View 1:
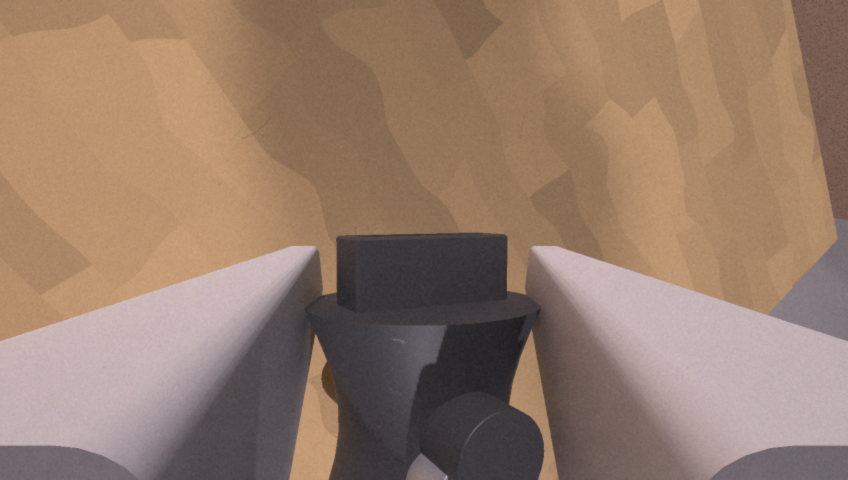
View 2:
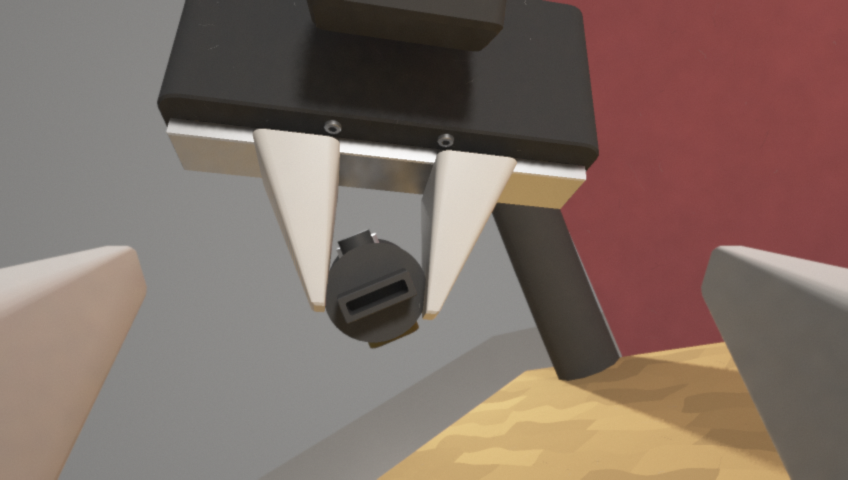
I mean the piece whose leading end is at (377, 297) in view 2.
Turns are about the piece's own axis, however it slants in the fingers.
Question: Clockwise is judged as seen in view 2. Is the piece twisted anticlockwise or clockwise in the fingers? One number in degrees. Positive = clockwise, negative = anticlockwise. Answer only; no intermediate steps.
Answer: -27
